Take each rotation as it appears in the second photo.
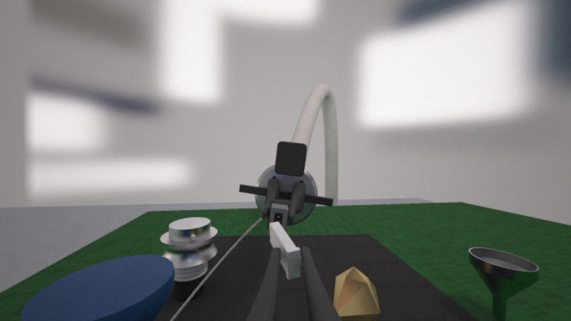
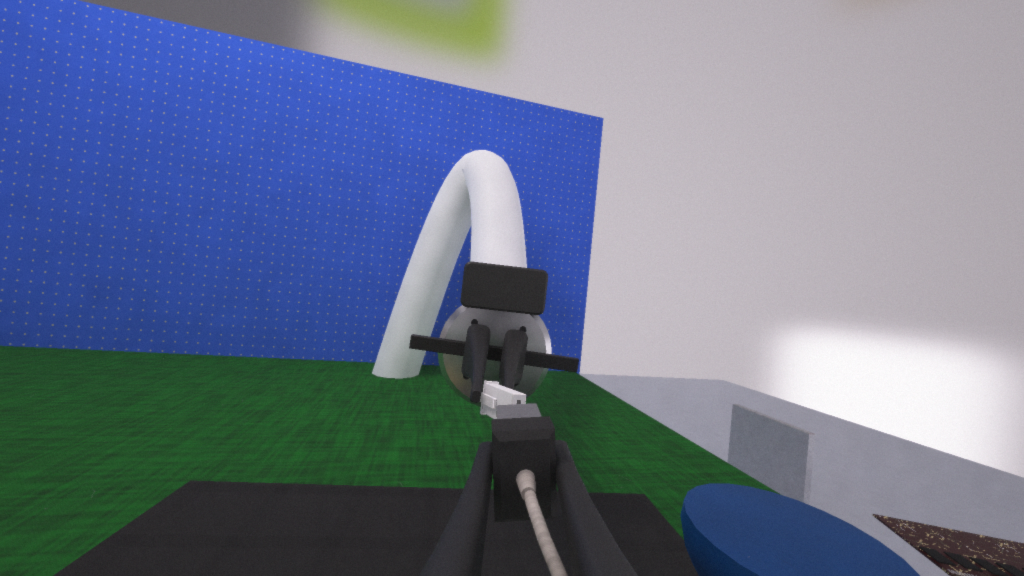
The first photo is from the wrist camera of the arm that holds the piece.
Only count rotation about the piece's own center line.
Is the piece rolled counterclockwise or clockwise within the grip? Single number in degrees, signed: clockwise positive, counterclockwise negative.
-1
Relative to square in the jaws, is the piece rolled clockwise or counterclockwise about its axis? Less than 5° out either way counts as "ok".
ok
